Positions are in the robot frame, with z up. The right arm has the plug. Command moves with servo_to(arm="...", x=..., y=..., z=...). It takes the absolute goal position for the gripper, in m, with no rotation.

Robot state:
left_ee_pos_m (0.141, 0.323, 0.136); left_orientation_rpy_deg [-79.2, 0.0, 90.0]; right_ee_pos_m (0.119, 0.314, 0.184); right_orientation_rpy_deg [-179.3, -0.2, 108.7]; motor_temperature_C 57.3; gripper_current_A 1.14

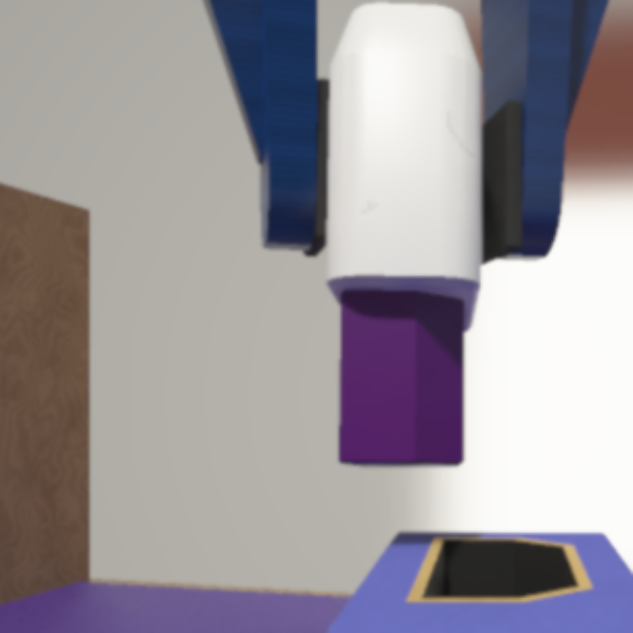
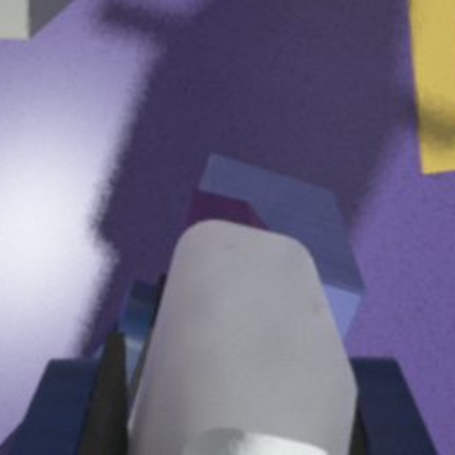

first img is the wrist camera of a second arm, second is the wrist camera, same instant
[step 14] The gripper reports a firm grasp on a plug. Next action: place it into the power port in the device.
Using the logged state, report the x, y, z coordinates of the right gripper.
(0.119, 0.314, 0.184)
